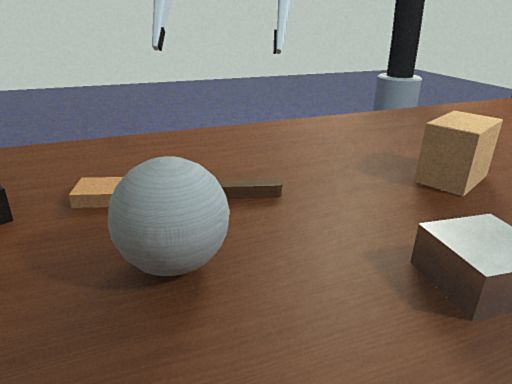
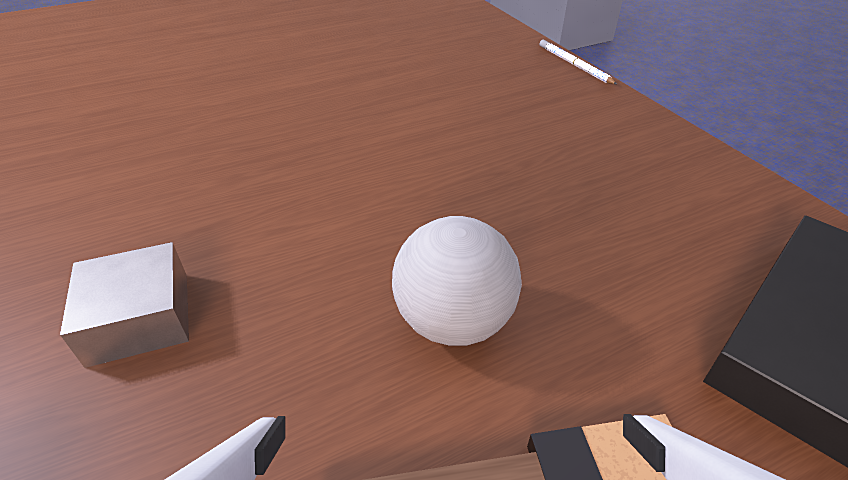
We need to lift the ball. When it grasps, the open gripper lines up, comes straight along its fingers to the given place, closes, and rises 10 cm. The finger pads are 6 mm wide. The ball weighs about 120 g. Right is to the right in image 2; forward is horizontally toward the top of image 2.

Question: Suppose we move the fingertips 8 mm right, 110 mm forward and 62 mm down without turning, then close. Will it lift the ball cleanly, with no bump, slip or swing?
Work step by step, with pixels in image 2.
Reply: Open fingertips: (363, 286) and (547, 285)
Their height above the table: 58 mm
Way in: clear.
The fingers overlap it by 4 mm from their tips.
They meet a corner or a slope.
That's too steep for friction to hold.
Answer: No

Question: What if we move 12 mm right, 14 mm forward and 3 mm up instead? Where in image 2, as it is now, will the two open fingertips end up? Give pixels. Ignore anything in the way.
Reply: (333, 375) and (651, 374)

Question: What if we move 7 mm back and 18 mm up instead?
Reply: (268, 416) and (648, 414)

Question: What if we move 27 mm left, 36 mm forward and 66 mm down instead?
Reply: (263, 425) and (491, 424)

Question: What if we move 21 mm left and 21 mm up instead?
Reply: (187, 386) and (561, 384)

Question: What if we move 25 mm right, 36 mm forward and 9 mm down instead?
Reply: (384, 342) and (660, 341)

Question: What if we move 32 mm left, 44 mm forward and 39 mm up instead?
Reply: (180, 216) and (503, 216)

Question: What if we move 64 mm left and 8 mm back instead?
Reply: (38, 455) and (391, 452)

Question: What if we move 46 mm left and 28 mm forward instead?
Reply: (158, 344) and (455, 342)
